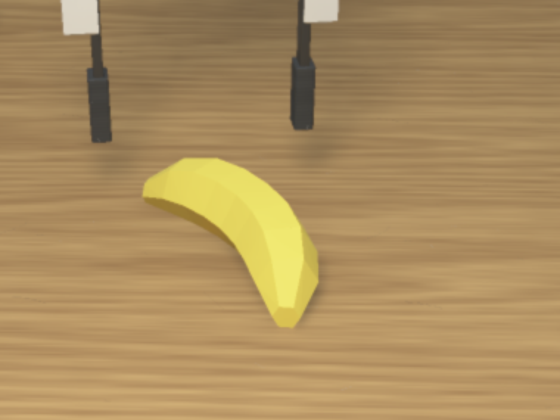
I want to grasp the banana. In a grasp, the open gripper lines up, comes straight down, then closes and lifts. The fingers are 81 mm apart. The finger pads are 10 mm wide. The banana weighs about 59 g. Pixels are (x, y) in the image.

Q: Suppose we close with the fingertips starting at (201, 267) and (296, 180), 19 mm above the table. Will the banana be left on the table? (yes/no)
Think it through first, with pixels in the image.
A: Way in: clear.
The fingers overlap it by 9 mm from their tips.
They meet a corner or a slope.
That's too steep for friction to hold.
Answer: yes
